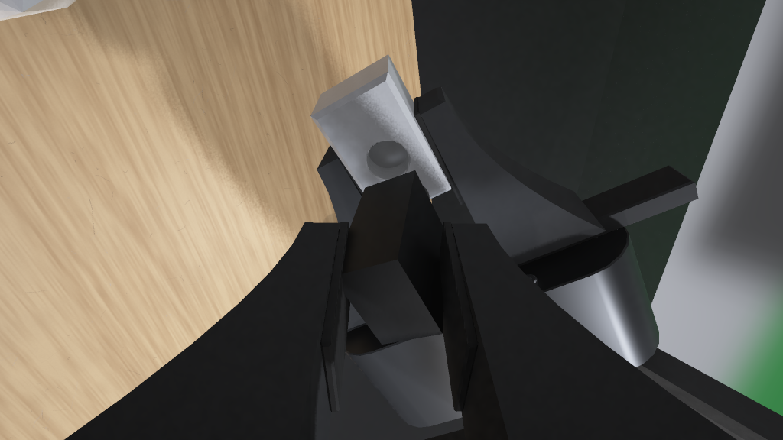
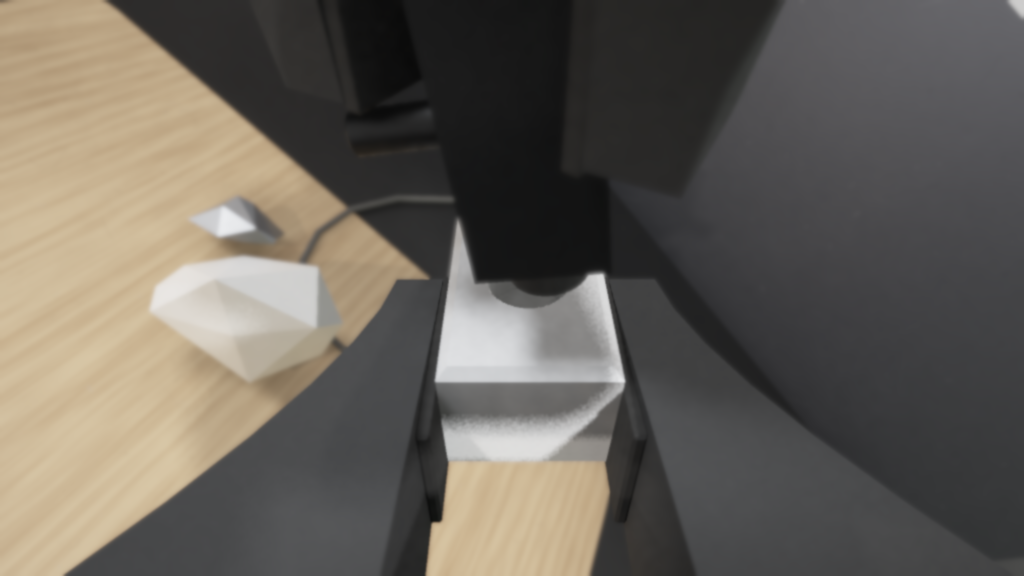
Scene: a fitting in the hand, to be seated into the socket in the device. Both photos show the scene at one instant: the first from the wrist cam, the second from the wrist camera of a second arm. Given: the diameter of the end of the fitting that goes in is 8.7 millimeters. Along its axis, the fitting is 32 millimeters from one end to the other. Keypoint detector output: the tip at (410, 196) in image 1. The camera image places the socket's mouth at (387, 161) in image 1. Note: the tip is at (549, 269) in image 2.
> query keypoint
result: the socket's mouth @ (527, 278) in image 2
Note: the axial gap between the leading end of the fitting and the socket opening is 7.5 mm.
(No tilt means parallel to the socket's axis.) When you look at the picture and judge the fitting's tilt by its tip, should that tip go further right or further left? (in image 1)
The tip should go further left.
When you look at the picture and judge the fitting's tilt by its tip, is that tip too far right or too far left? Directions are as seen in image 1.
The tip is too far right.
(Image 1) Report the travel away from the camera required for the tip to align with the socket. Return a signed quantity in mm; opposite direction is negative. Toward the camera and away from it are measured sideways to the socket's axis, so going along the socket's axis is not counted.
-5
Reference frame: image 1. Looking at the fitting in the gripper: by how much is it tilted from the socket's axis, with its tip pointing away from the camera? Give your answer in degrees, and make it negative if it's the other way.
-2
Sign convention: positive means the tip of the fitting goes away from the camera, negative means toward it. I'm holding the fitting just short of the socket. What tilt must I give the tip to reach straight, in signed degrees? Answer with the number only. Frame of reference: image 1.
2
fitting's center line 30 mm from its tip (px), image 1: (390, 295)
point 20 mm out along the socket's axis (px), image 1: (387, 207)
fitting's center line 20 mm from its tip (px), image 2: (524, 74)
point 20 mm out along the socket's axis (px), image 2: (532, 125)
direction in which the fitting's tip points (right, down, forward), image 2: [0.15, 0.76, 0.64]
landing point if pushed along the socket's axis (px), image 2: (546, 319)
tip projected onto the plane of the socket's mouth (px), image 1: (409, 180)
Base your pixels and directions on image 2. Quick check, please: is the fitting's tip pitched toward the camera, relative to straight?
Yes
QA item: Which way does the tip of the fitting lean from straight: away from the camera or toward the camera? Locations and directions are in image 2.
The tip leans 2° toward the camera.
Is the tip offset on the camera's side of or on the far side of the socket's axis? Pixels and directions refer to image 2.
camera's side
